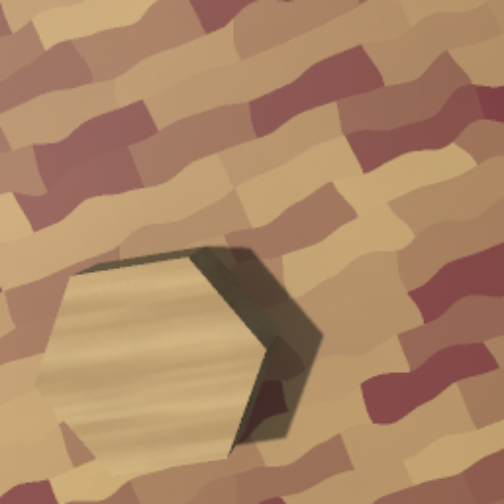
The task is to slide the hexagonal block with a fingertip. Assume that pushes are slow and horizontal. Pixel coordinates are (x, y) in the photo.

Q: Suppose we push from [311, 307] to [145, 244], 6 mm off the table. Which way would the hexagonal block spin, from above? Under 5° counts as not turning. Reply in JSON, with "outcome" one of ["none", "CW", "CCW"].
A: {"outcome": "CCW"}
